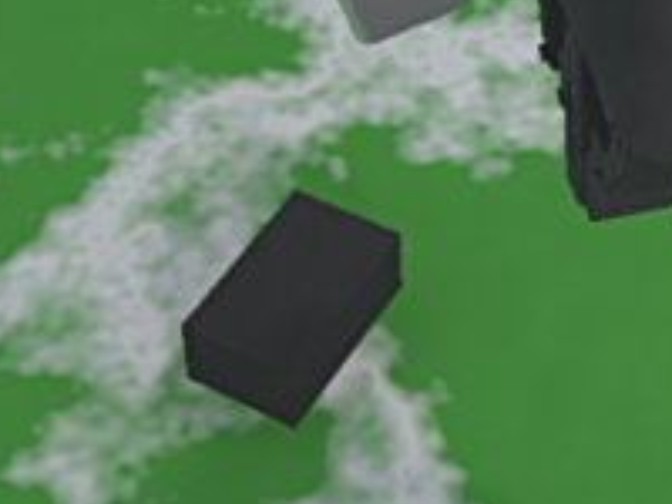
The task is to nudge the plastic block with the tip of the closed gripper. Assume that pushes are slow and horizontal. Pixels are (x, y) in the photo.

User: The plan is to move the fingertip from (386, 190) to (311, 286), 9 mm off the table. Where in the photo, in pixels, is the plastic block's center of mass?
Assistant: (295, 305)

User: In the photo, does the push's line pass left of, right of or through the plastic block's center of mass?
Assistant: Through it

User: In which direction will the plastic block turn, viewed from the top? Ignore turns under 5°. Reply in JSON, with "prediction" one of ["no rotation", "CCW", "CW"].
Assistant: {"prediction": "no rotation"}
